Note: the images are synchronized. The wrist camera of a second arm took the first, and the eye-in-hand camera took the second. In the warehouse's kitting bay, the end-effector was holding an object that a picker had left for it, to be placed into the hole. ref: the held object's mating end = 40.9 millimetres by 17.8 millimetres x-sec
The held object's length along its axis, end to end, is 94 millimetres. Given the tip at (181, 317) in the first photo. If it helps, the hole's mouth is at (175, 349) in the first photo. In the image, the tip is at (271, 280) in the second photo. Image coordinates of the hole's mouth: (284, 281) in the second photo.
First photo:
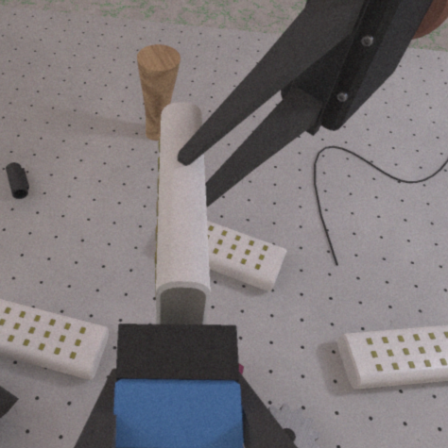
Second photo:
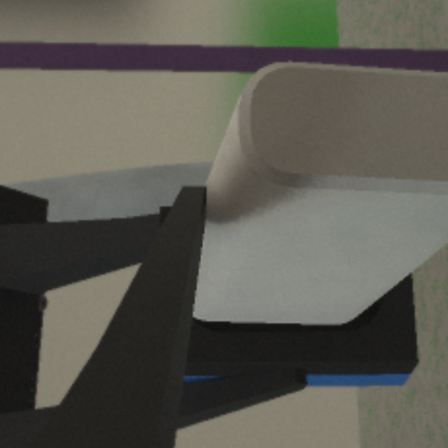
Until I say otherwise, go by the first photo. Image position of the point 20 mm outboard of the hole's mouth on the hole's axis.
(175, 295)
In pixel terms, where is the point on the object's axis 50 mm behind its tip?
(181, 209)
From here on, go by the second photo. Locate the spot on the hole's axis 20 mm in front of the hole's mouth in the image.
(283, 258)
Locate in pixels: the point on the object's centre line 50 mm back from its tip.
(320, 214)
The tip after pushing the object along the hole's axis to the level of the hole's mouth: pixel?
(271, 291)
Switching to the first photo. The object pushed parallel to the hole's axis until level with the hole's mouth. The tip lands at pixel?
(182, 347)
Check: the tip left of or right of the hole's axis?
right
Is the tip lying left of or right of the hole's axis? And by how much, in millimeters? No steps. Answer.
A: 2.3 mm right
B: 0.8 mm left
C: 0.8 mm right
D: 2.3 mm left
A
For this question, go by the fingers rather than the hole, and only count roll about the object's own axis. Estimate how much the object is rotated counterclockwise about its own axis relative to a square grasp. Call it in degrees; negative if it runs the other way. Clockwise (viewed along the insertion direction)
0
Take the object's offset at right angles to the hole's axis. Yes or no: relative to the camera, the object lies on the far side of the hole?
No
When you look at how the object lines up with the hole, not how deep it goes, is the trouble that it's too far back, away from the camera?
No
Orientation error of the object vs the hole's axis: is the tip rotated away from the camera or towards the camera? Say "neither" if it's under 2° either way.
towards
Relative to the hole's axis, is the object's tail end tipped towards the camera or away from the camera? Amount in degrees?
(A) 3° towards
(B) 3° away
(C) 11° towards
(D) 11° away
D
